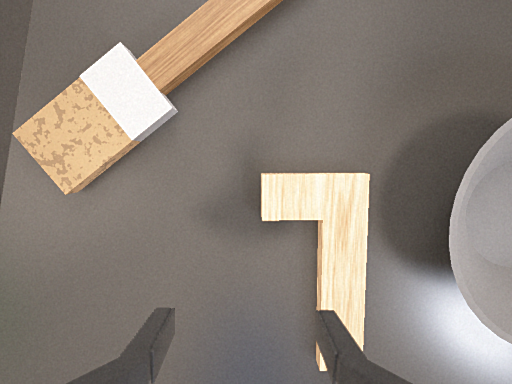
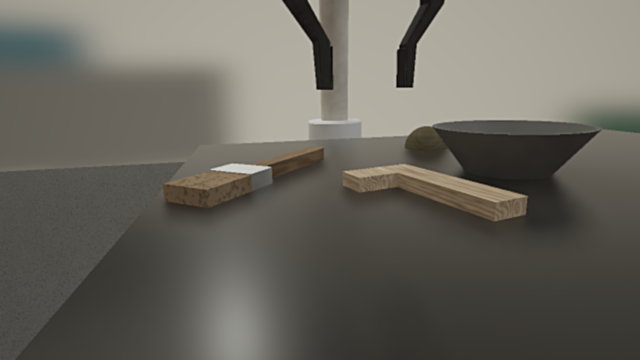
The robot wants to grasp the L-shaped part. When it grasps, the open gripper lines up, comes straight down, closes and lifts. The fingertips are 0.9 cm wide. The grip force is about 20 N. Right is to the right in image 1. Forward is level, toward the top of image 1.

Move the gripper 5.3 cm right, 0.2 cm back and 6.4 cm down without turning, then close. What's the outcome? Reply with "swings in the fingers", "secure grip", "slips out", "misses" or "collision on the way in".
secure grip
